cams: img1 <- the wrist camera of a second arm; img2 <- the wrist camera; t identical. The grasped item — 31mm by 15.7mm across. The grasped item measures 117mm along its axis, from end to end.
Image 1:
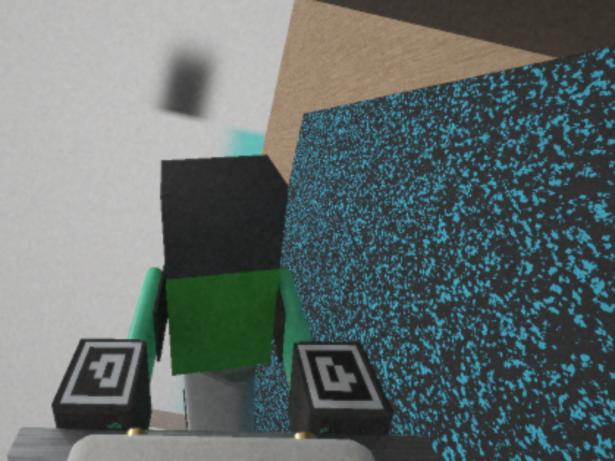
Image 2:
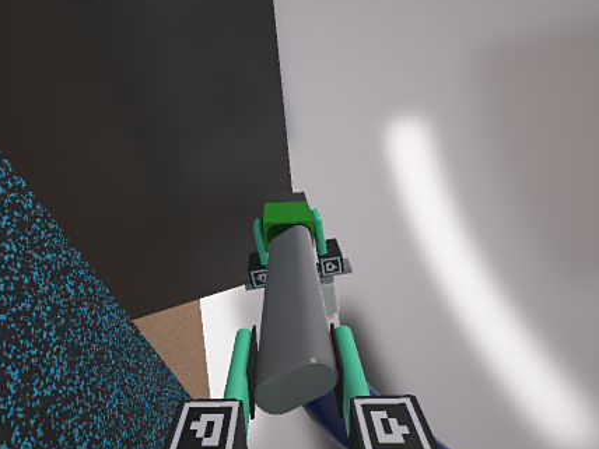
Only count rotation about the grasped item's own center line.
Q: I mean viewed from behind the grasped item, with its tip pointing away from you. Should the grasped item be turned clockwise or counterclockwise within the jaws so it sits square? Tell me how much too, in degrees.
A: clockwise, 31°
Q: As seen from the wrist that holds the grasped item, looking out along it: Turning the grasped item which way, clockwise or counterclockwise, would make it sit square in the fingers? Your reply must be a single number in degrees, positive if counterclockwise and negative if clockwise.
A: -31
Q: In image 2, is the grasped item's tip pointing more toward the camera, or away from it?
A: away
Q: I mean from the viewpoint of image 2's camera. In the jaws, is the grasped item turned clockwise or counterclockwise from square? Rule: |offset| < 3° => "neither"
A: counterclockwise
